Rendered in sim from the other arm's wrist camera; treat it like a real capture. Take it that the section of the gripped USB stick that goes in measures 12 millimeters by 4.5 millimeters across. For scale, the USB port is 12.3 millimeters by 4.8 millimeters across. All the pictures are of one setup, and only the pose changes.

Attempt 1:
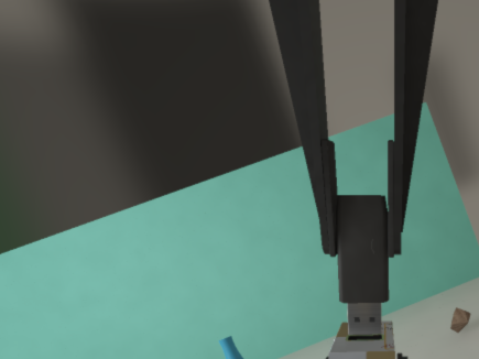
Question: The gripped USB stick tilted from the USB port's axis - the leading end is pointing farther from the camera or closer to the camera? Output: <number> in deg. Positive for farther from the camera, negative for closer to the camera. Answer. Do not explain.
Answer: 0.0
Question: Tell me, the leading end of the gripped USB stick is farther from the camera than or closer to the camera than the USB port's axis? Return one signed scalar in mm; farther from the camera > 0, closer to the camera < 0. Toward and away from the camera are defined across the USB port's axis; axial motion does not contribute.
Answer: 0.0
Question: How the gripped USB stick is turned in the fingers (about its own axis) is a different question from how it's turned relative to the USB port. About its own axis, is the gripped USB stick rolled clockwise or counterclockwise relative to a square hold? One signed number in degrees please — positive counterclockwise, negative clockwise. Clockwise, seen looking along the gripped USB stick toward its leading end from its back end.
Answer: +2.8
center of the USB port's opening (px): x=365, y=337

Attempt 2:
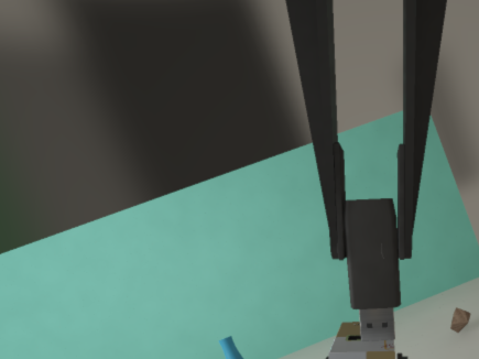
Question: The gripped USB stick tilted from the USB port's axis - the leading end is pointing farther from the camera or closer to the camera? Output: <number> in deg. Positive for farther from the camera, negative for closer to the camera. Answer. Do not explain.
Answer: +0.1
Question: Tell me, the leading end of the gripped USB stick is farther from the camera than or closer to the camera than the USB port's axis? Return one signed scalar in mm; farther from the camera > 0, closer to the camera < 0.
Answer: -2.7
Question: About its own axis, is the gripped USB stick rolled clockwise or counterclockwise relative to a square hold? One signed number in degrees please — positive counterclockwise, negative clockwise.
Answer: -2.0
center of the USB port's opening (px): x=365, y=337

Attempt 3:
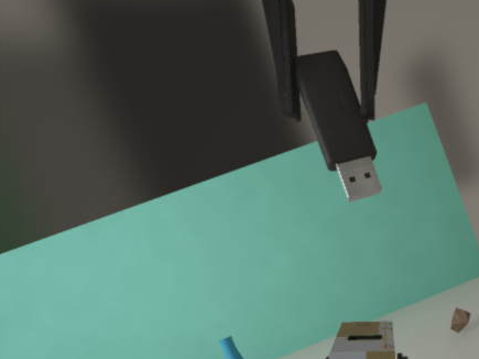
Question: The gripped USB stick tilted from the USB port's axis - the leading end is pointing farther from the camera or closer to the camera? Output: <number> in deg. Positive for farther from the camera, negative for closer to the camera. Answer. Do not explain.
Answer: -12.1
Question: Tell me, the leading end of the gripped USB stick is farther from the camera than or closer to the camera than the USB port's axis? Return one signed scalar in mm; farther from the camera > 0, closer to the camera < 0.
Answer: +1.9
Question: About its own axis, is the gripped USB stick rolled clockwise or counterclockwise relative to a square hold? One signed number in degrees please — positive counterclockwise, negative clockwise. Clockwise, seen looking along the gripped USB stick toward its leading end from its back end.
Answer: +9.1
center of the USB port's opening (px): x=365, y=337

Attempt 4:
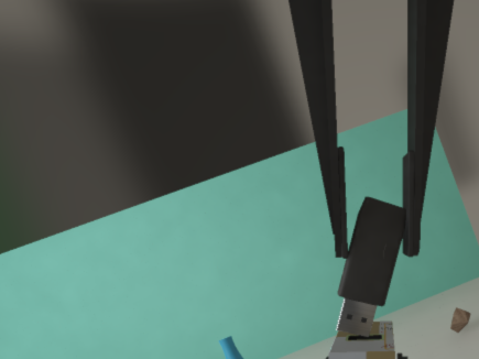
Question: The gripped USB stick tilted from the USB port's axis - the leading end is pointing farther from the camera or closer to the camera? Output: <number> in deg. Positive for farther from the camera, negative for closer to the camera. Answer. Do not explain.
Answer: -7.6
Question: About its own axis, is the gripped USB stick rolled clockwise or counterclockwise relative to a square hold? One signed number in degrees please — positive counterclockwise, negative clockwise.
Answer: +1.0
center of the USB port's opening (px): x=365, y=337

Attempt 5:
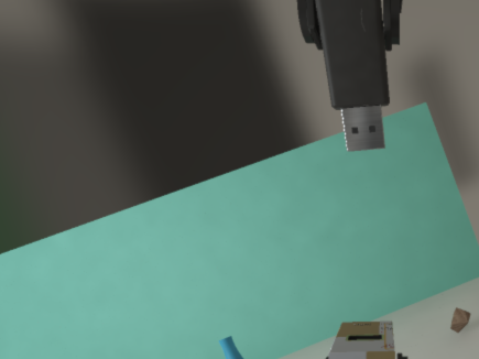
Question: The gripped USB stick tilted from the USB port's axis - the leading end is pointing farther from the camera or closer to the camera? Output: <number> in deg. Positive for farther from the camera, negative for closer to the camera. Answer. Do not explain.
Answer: +12.6
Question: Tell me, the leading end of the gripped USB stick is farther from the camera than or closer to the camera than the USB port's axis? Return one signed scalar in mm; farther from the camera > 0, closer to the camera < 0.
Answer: -2.4
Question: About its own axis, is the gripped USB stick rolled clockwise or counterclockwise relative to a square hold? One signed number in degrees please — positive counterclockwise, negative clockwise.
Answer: +0.6
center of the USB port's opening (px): x=365, y=337

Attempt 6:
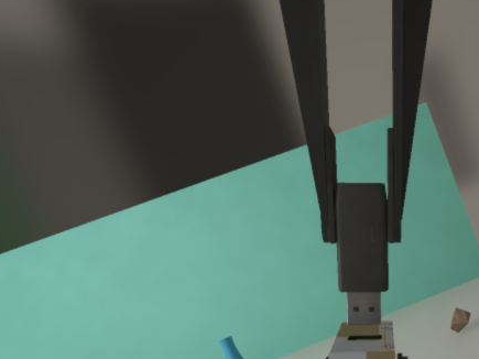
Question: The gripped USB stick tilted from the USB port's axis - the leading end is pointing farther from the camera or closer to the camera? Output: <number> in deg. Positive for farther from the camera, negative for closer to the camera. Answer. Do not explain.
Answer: 0.0
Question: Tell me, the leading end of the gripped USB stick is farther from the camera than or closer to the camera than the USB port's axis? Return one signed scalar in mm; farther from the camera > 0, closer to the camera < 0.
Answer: 0.0
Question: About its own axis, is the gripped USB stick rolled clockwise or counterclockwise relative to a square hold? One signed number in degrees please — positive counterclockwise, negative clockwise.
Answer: 0.0
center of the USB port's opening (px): x=365, y=337

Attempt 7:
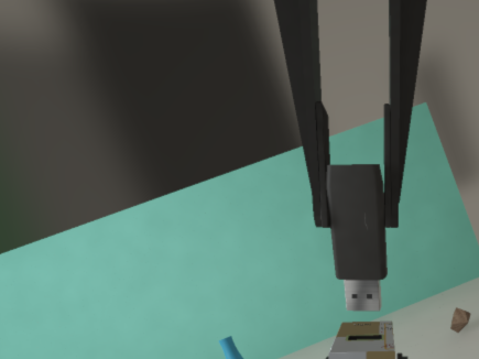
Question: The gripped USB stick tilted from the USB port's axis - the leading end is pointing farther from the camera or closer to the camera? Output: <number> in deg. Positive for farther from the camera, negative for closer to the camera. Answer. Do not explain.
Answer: +9.2
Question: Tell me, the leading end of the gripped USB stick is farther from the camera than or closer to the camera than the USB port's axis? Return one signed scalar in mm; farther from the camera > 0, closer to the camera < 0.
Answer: 0.0
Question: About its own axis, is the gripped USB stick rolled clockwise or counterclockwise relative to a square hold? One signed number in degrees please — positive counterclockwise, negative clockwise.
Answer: -8.6
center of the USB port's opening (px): x=365, y=337
